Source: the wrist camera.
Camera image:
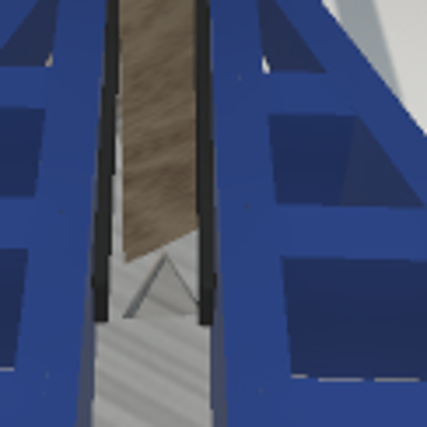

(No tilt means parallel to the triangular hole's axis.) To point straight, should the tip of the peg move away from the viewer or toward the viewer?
away
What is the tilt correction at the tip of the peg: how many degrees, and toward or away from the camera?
3.9° away from the camera
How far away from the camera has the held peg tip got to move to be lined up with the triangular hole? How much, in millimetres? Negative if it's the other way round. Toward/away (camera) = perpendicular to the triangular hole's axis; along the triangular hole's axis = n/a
-1
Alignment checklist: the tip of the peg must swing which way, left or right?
right
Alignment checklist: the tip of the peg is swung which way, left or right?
left
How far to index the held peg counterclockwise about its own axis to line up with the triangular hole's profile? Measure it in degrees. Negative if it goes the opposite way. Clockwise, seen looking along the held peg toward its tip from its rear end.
-29.0
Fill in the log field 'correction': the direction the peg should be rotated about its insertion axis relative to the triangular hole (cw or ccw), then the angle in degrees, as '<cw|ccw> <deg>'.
cw 29.0
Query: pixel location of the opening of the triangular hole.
(162,292)
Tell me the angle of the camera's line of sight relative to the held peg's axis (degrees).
31.9°
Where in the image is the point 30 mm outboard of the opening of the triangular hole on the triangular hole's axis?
(112,144)
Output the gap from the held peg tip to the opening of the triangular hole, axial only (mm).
13 mm
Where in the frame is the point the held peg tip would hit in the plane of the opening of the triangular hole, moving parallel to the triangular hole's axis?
(168,283)
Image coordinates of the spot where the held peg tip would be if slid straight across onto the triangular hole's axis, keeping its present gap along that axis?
(143,236)
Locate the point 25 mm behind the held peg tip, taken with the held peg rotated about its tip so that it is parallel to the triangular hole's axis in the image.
(103,83)
